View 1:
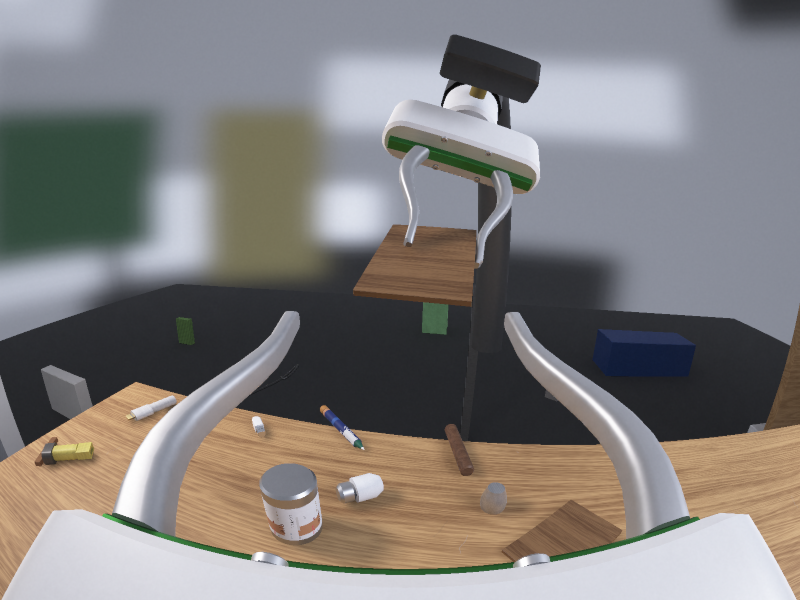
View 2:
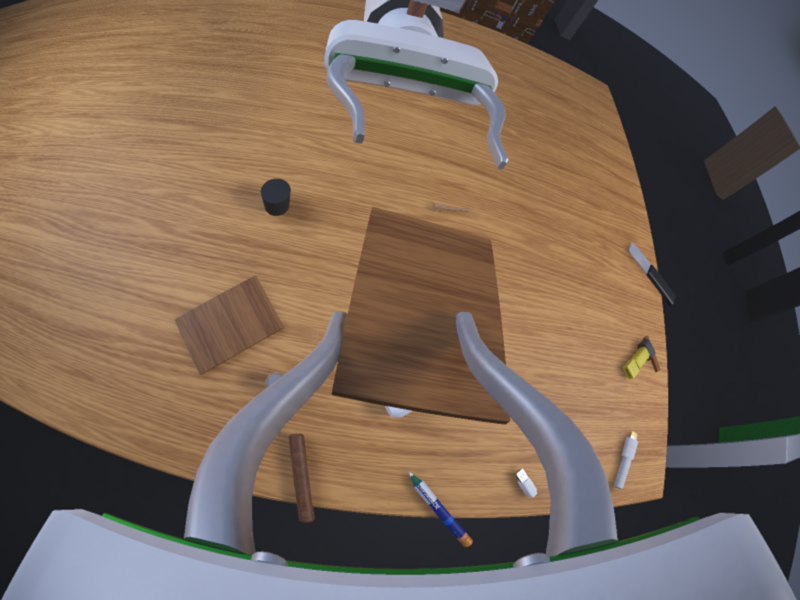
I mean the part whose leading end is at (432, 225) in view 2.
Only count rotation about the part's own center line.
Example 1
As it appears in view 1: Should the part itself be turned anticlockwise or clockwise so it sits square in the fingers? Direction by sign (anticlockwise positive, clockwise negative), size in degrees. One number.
-15

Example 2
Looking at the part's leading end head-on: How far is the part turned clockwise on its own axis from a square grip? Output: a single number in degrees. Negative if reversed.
-15

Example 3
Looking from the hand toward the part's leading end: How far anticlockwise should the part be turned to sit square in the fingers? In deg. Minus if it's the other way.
15

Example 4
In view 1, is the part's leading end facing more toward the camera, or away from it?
toward
